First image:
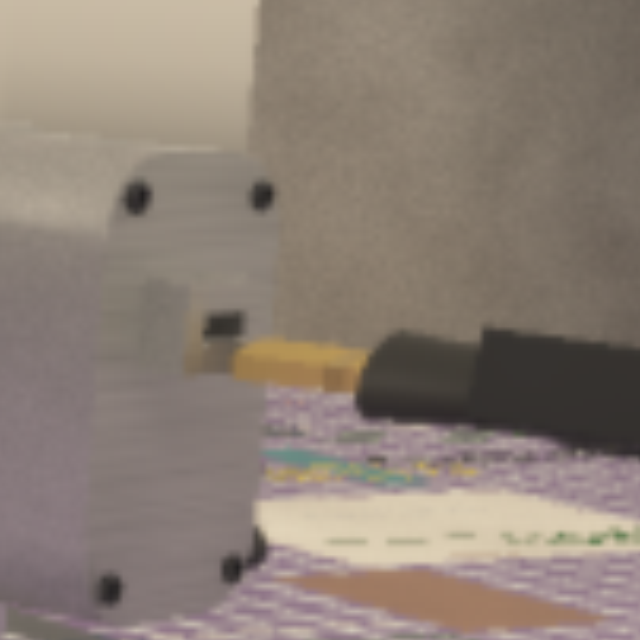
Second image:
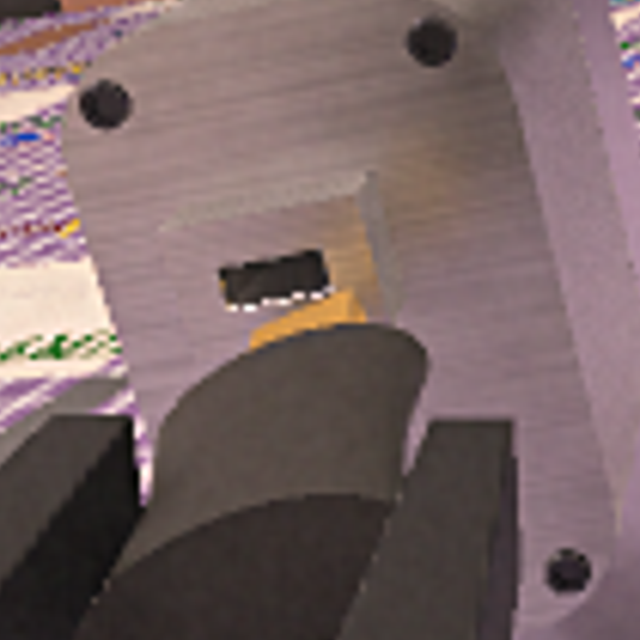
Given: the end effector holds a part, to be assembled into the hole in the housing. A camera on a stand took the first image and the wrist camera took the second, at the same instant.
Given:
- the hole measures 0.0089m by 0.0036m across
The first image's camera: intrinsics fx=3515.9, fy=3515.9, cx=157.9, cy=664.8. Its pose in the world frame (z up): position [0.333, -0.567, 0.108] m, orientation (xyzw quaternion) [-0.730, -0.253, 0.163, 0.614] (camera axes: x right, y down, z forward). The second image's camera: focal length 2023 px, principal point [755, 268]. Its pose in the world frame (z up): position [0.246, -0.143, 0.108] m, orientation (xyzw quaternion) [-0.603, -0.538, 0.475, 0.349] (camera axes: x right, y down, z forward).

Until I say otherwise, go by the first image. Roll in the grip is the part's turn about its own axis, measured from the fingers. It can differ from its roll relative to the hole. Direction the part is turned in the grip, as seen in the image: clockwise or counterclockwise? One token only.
counterclockwise

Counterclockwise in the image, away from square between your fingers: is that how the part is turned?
Yes

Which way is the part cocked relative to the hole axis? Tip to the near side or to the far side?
near side

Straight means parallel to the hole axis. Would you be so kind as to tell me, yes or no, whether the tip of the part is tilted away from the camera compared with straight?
No

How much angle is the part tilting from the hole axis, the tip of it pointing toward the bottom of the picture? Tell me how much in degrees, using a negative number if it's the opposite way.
1

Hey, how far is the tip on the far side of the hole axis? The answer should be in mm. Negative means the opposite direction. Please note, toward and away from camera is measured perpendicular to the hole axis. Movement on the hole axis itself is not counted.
3.1

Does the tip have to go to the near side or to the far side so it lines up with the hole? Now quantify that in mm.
near side, 3.1 mm

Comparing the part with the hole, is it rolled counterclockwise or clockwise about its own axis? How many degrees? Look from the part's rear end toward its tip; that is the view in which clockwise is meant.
counterclockwise, 11°

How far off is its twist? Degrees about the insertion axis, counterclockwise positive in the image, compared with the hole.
+11
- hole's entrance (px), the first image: [224, 327]
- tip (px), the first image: [246, 358]
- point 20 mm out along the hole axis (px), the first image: [359, 346]
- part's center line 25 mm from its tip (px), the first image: [430, 381]
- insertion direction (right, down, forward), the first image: [-0.82, -0.17, 0.55]
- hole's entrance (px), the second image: [274, 279]
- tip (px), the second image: [312, 324]
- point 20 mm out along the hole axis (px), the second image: [204, 368]
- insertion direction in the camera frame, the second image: [0.03, -0.32, 0.95]
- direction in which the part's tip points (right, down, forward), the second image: [-0.13, -0.28, 0.95]
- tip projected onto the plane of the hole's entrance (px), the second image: [317, 317]
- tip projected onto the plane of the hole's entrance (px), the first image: [233, 356]
